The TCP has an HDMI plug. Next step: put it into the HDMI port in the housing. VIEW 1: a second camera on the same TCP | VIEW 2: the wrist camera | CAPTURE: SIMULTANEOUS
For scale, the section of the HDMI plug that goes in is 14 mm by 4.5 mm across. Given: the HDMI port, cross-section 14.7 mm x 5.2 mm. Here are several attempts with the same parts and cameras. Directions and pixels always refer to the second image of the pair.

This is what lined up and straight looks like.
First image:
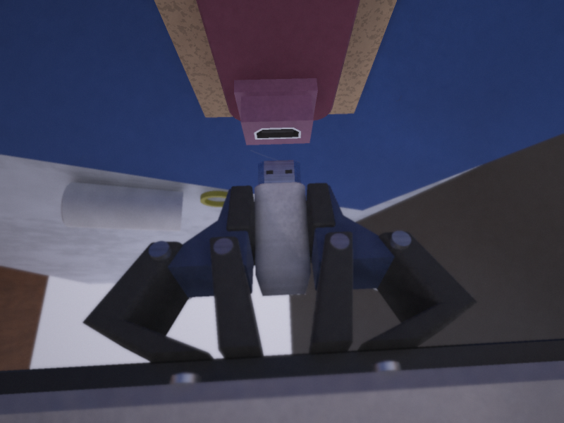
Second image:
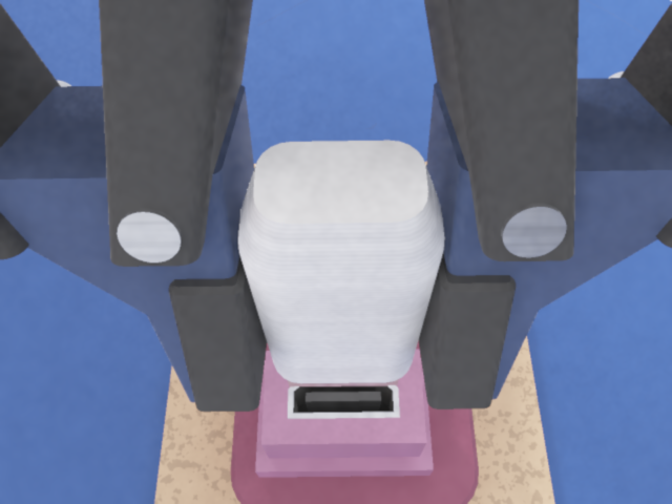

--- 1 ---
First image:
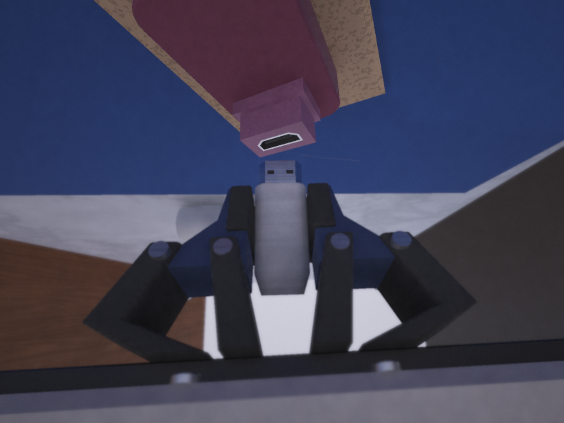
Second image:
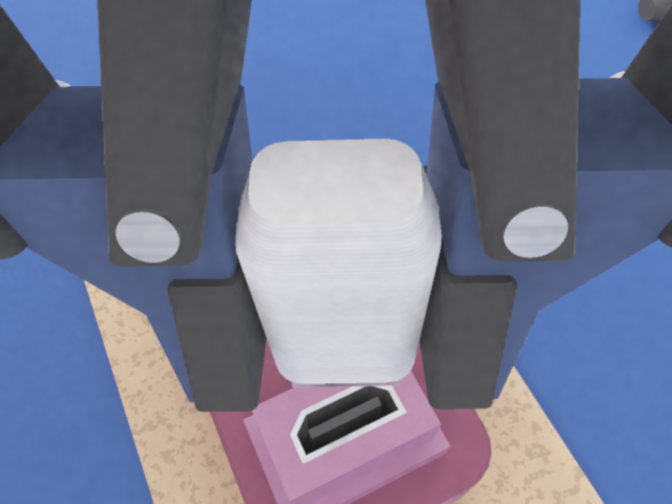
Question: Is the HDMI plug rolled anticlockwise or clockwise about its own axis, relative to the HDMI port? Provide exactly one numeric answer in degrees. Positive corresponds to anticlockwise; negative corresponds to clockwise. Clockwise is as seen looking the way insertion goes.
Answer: -25
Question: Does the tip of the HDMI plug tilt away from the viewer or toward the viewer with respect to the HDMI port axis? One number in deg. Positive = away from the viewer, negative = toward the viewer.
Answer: 0
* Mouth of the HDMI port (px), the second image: (345, 415)
